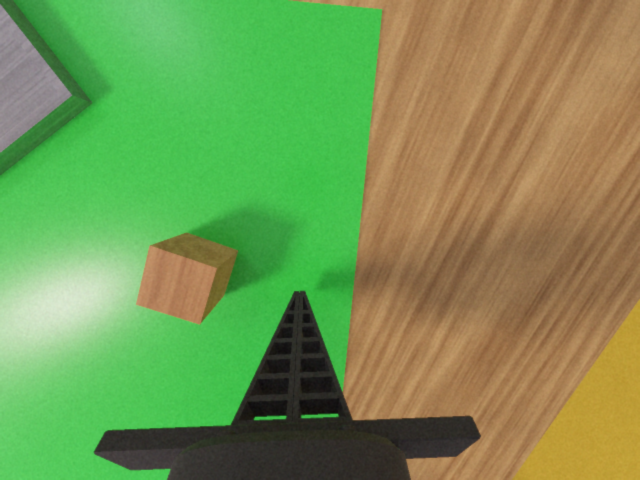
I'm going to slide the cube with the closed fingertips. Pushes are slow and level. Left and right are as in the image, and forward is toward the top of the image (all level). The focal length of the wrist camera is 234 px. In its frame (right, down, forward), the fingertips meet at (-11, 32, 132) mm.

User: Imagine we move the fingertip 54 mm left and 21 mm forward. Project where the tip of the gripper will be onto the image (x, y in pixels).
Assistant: (198, 262)

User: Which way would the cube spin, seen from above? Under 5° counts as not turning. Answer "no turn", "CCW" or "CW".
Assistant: CCW
